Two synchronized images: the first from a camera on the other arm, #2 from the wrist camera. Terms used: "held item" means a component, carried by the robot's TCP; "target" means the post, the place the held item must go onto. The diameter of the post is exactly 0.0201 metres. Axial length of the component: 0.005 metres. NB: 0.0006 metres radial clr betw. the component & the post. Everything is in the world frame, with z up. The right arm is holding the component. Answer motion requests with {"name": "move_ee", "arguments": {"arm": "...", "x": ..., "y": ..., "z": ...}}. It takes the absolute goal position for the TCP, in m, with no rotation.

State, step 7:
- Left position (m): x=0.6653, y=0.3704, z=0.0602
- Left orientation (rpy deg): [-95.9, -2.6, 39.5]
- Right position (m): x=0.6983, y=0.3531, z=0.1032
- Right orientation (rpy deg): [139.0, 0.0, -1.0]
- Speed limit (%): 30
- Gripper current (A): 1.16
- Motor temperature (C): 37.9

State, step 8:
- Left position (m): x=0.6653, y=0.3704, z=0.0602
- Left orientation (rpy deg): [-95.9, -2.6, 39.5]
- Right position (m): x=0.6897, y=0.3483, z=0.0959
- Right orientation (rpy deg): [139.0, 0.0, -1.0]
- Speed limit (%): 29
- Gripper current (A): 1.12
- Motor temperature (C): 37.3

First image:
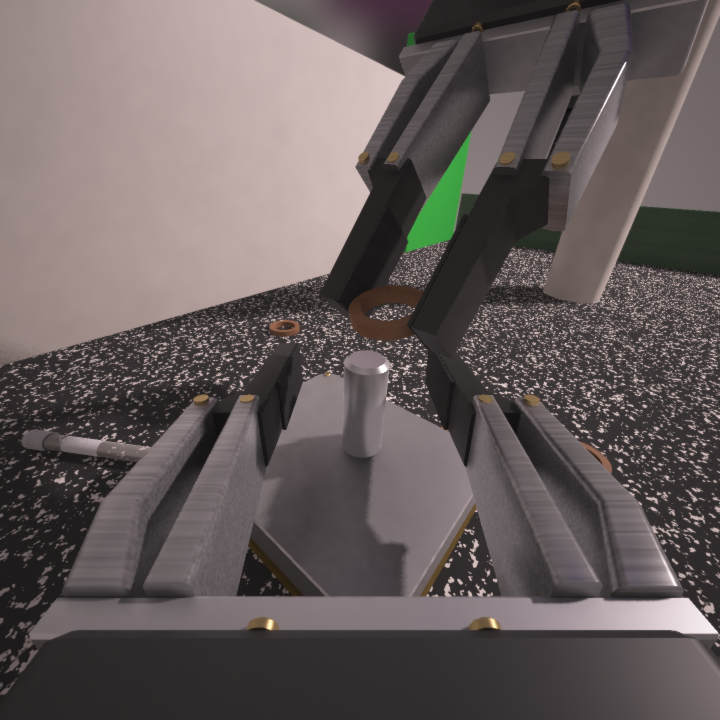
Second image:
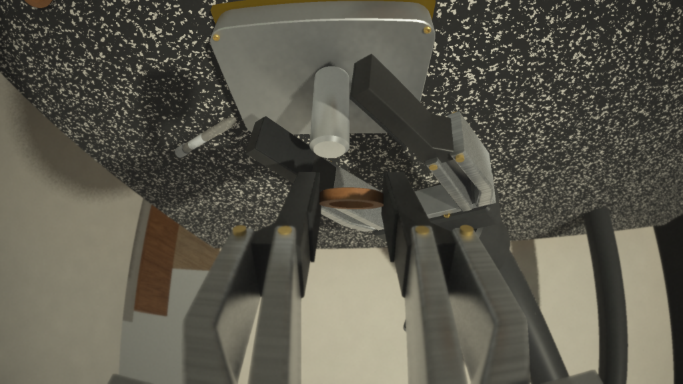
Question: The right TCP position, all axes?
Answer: x=0.6897, y=0.3483, z=0.0959
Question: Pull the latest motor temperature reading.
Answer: 37.3 C
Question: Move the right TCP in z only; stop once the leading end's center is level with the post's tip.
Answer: {"name": "move_ee", "arguments": {"arm": "right", "x": 0.6897, "y": 0.3483, "z": 0.0726}}
